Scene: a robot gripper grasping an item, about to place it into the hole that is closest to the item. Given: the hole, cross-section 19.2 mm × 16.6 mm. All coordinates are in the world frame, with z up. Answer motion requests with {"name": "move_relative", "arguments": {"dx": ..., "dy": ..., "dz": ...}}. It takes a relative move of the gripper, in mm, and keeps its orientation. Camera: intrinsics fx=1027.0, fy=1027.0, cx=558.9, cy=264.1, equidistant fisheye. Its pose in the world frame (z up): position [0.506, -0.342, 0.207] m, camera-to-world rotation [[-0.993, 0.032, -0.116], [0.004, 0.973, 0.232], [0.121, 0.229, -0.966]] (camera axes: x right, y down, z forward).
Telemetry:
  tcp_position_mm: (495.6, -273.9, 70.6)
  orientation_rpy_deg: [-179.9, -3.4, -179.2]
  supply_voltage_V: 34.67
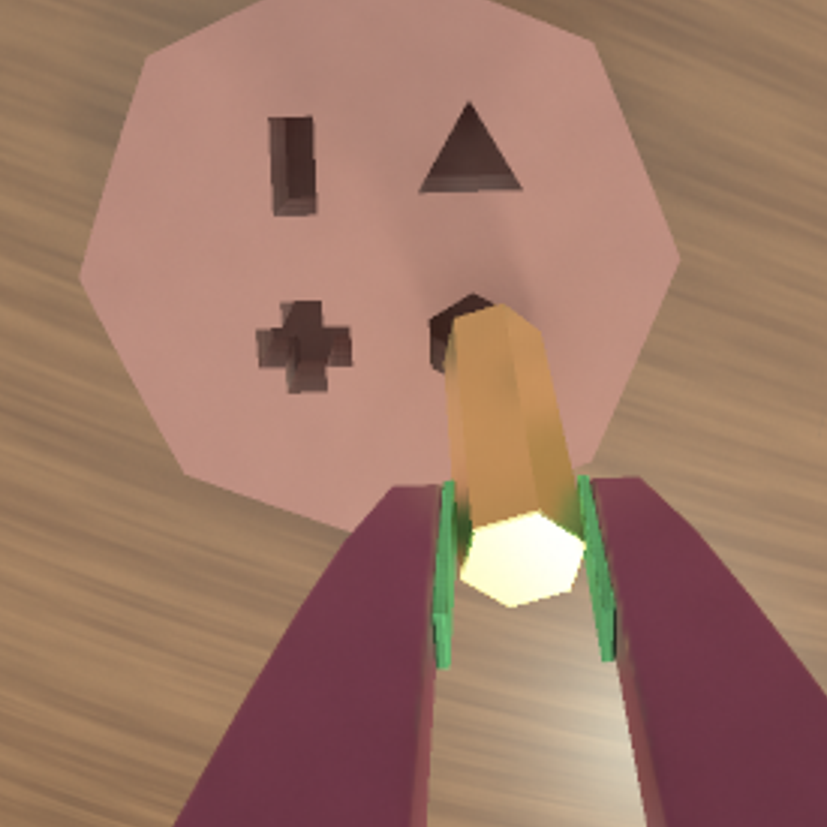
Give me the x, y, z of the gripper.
(495.6, -273.9, 70.6)
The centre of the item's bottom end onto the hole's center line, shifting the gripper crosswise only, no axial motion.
{"name": "move_relative", "arguments": {"dx": 3.2, "dy": 0.1, "dz": 0.0}}
